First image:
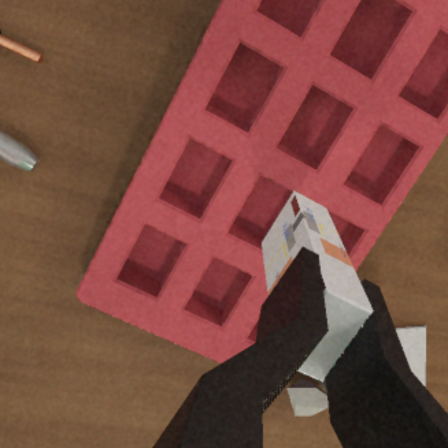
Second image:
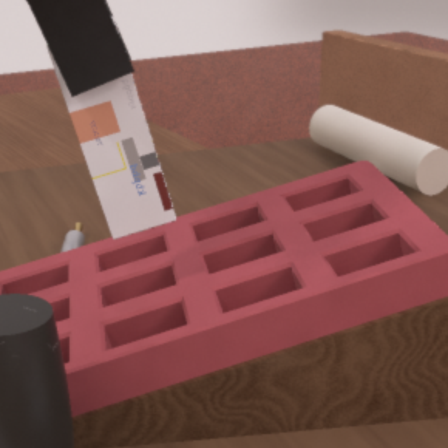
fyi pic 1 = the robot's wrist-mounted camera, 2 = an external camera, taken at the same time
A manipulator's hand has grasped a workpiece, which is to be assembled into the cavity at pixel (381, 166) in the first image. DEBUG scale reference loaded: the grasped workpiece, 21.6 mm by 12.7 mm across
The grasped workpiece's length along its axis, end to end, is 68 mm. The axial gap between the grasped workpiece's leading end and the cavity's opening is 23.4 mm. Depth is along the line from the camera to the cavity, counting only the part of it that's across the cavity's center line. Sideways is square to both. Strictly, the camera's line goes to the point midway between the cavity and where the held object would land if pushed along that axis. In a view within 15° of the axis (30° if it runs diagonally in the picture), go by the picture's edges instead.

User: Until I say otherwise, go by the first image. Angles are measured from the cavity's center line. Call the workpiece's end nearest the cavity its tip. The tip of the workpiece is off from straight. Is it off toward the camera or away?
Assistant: toward

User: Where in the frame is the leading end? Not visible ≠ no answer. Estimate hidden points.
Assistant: [293, 225]

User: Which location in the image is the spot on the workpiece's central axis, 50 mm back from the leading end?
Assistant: [313, 298]

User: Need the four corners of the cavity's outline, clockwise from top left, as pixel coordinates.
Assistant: [381, 124], [420, 147], [381, 206], [343, 185]

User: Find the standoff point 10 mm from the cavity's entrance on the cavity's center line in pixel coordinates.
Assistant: [388, 173]

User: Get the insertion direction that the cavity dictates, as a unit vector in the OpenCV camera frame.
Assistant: [-0.05, -0.34, 0.94]

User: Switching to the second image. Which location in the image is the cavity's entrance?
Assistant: [257, 286]

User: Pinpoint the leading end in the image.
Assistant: [144, 223]

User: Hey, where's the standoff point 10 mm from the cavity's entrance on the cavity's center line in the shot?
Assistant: [250, 259]

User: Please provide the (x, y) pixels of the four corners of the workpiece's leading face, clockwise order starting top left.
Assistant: [113, 225], [171, 207], [175, 221], [115, 239]

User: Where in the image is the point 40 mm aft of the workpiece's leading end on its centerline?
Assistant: [107, 113]

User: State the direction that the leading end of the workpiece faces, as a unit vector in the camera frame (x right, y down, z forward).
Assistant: [0.25, 0.89, 0.39]

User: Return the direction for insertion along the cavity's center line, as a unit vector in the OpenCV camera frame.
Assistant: [0.25, 0.90, 0.36]

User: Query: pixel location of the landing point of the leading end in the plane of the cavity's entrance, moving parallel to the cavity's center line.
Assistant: [163, 283]

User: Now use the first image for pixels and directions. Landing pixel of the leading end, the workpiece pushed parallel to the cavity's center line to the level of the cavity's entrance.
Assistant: [288, 203]
